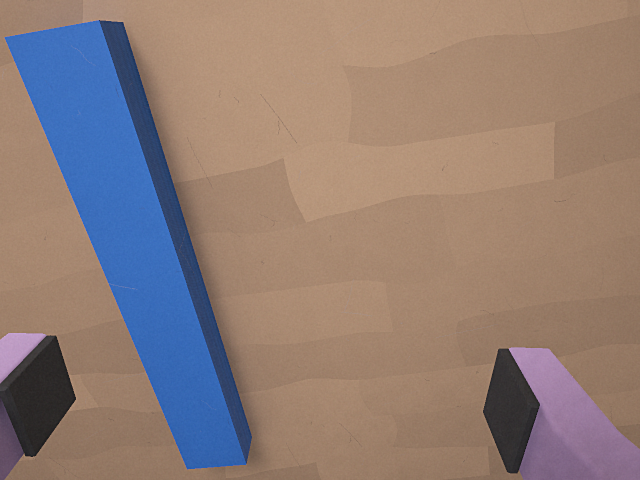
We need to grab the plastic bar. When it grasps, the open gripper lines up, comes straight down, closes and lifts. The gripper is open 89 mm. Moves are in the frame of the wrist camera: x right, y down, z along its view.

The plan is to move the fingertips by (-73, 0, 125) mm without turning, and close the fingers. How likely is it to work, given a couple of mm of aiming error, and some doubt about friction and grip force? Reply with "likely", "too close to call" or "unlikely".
likely

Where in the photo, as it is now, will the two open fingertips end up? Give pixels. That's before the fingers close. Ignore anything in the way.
(71, 293) and (246, 298)

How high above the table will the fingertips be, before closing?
14 mm
